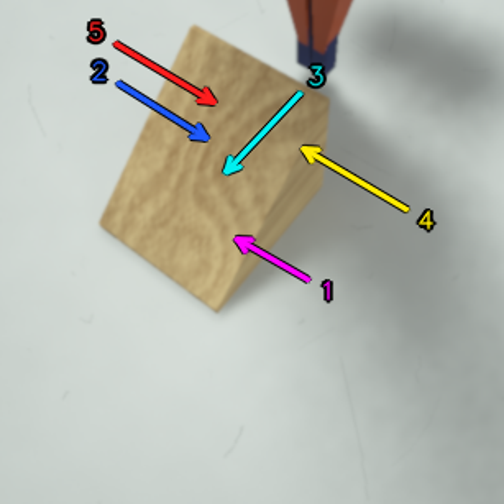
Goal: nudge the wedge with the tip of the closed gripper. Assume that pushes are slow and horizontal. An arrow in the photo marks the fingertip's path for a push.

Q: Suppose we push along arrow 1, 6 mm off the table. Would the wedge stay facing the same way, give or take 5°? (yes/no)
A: no
